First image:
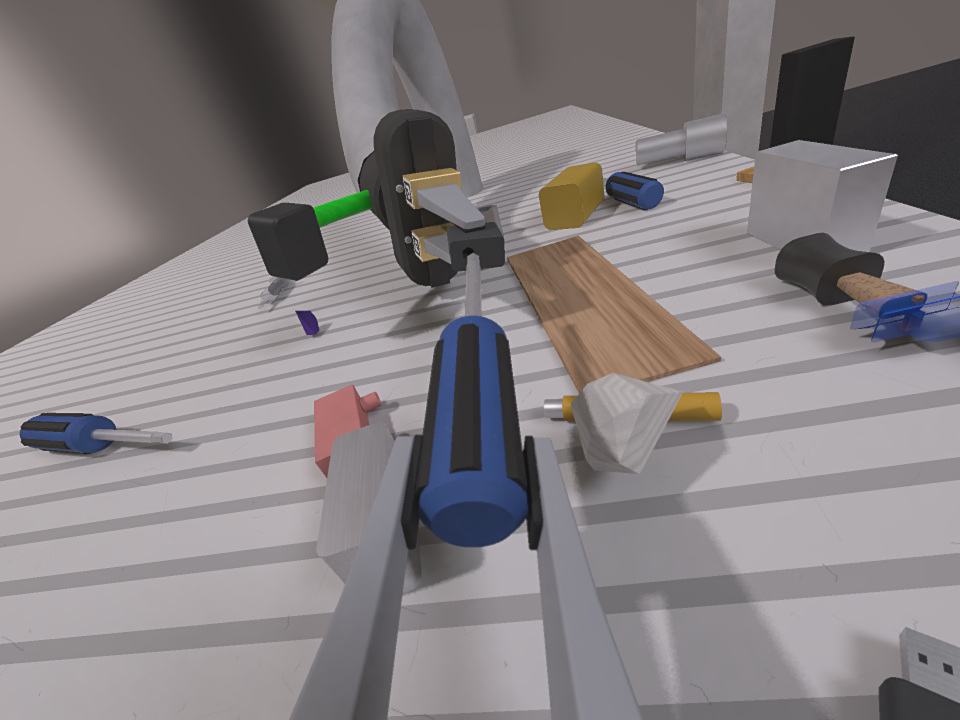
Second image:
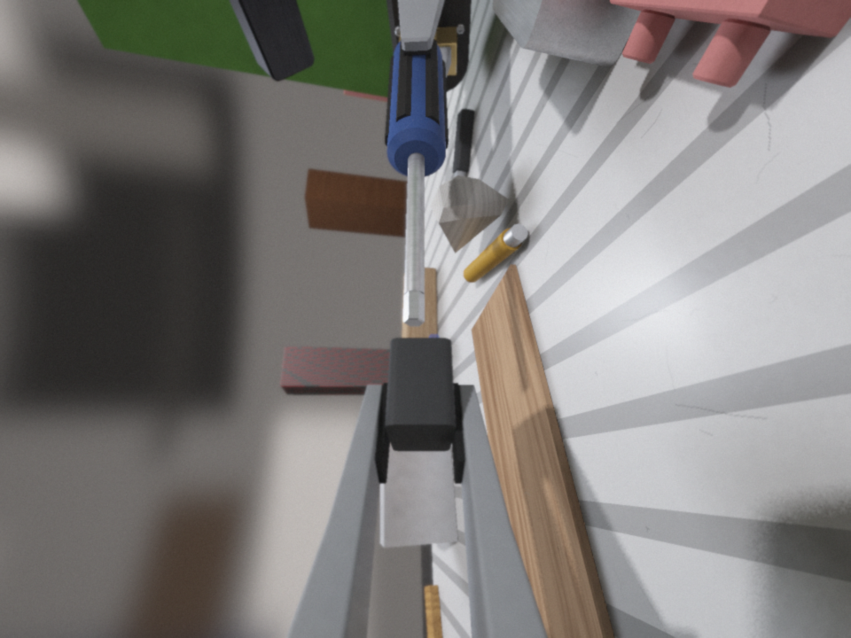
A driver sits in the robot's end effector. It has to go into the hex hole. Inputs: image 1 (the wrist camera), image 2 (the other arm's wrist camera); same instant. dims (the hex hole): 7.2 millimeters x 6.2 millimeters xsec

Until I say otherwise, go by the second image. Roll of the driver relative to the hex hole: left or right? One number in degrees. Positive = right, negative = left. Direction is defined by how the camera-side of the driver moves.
-3

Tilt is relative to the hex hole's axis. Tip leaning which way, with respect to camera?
Away from the camera.

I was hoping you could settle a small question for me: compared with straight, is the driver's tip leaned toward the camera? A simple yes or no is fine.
No

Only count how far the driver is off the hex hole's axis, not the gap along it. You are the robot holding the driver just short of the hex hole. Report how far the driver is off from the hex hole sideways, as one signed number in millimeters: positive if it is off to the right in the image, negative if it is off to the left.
-1.2 mm

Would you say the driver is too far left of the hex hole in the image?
Yes

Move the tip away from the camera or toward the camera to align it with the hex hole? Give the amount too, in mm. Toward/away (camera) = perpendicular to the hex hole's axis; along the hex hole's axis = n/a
toward, 1.3 mm
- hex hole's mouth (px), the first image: (468, 253)
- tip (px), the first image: (473, 259)
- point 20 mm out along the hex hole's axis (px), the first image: (473, 269)
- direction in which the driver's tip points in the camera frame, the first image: [-0.01, -0.60, 0.80]
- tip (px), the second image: (414, 323)
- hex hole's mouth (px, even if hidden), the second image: (417, 353)
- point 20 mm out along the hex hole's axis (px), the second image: (418, 297)
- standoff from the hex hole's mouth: 11.1 mm
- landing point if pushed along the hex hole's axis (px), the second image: (413, 355)
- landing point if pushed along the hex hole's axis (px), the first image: (470, 250)
